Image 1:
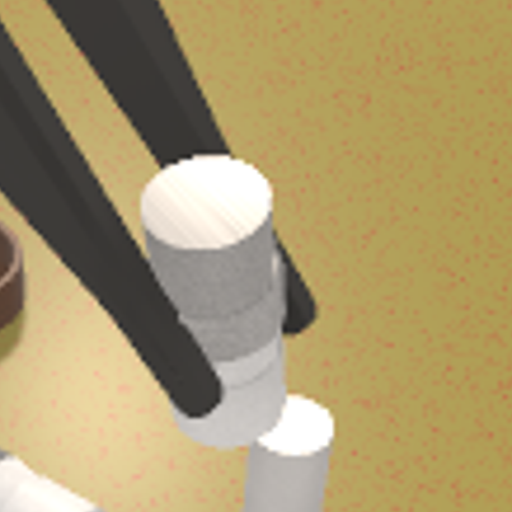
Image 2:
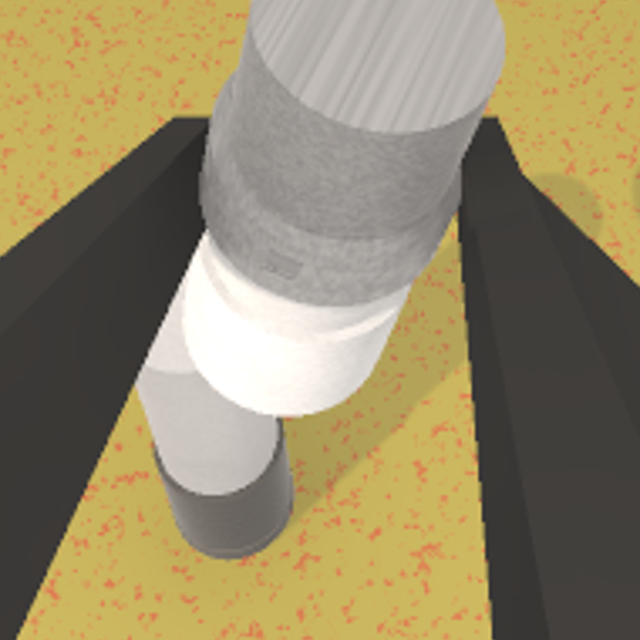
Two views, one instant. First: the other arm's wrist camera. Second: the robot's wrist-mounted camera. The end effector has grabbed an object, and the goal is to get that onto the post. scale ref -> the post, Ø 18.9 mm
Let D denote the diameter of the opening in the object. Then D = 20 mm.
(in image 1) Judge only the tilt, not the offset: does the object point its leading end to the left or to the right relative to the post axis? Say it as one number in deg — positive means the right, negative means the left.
6.0
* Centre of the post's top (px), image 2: (185, 306)
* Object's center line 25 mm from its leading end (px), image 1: (219, 326)
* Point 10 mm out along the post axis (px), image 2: (176, 270)
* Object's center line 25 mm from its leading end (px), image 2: (317, 216)
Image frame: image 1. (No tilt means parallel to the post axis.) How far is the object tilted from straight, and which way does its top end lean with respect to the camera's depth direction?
10.2 degrees, top end toward the camera
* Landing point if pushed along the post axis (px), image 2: (290, 364)
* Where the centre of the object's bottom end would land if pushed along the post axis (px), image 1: (225, 443)
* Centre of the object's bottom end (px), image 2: (284, 319)
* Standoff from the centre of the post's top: 12.9 mm
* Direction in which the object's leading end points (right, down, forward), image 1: [0.12, 0.59, 0.80]
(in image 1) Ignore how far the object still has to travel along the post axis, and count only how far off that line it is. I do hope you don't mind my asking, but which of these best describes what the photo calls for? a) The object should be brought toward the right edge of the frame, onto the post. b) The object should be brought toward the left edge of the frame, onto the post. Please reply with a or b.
a
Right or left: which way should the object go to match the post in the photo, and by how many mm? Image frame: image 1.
Right, 14.6 mm
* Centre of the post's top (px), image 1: (292, 424)
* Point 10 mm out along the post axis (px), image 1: (296, 392)
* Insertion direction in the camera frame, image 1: [-0.01, 0.71, 0.70]
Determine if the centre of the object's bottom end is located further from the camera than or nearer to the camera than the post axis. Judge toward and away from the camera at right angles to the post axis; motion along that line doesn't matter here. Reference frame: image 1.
Nearer
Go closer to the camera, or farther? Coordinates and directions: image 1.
Farther.
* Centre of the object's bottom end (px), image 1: (228, 401)
